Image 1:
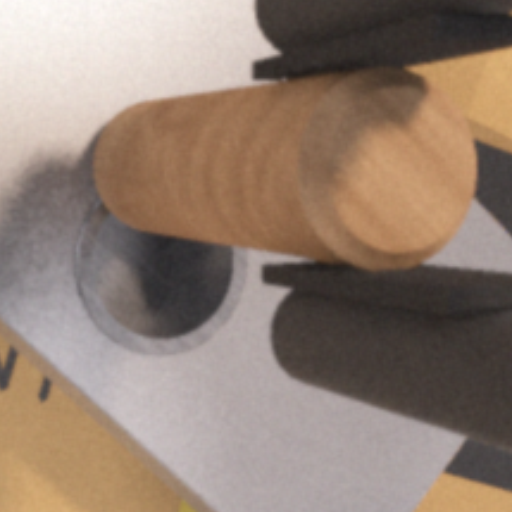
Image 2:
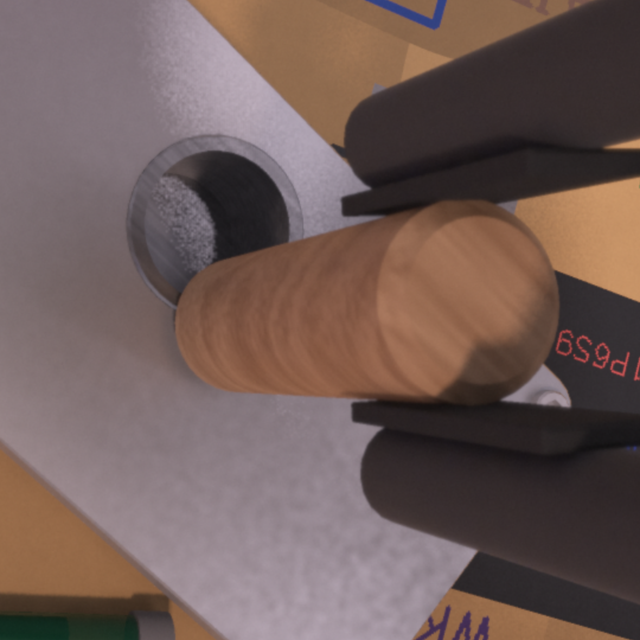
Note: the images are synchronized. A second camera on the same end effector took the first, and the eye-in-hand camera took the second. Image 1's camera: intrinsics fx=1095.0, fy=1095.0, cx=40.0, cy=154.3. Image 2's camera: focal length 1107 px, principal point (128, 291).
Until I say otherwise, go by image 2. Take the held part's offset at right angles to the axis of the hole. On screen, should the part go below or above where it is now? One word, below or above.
above
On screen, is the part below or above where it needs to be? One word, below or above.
below
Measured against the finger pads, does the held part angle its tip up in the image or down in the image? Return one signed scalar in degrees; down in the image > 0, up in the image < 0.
2
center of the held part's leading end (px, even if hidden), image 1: (151, 165)
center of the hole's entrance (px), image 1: (164, 262)
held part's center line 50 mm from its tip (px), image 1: (322, 168)
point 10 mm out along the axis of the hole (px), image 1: (190, 267)
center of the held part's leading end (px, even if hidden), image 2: (233, 325)
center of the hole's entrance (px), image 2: (218, 227)
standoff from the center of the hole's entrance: 0 mm
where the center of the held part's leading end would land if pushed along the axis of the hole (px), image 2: (232, 325)
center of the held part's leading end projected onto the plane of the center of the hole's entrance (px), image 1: (150, 165)
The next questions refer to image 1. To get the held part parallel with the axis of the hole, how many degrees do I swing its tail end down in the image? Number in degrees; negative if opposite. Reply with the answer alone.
-2
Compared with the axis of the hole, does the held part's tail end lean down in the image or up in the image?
down
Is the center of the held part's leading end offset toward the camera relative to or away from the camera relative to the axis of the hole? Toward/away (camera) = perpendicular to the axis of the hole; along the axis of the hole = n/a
toward
